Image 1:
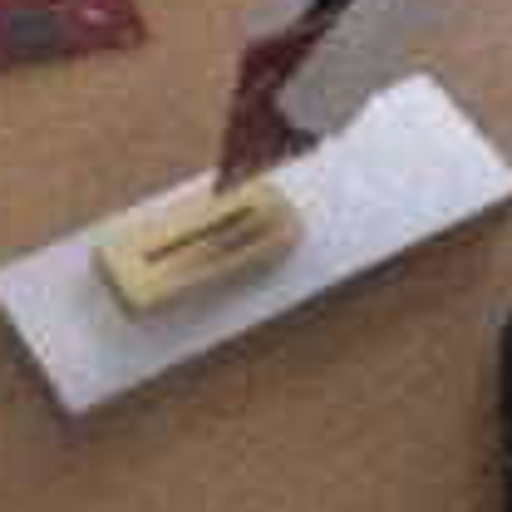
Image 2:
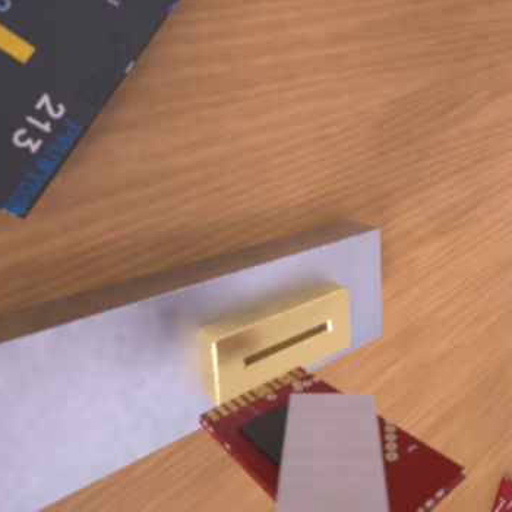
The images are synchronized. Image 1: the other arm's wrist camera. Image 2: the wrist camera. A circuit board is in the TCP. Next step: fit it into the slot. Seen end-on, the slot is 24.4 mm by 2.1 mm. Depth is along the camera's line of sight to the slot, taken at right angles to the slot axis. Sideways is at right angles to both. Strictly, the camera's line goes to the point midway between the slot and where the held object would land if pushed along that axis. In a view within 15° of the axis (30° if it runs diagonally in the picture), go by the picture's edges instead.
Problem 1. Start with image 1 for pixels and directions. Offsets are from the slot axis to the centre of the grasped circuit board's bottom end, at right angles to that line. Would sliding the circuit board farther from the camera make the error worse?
Yes

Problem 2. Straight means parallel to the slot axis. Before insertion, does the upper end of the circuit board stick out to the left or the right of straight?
right

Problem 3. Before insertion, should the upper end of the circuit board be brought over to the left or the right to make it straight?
left

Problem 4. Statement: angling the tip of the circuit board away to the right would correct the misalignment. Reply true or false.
true

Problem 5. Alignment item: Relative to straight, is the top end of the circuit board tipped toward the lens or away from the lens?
The top end is tipped 2° toward the lens.

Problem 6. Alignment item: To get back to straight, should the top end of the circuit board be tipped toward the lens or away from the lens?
The top end should be tipped 2° away from the lens.

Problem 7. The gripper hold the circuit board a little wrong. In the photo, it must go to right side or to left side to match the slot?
Left side

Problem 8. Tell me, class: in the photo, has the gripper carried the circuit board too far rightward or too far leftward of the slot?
It has carried it too far rightward.
